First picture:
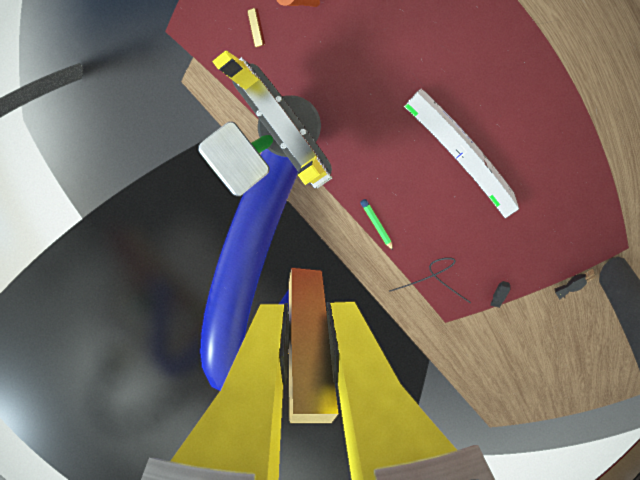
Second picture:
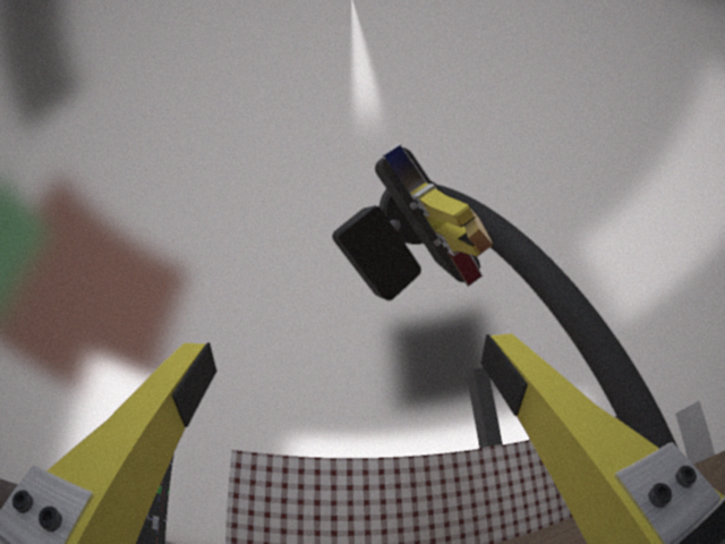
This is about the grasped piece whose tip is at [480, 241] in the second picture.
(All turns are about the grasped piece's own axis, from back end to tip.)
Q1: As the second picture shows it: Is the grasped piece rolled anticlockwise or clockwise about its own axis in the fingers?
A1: anticlockwise
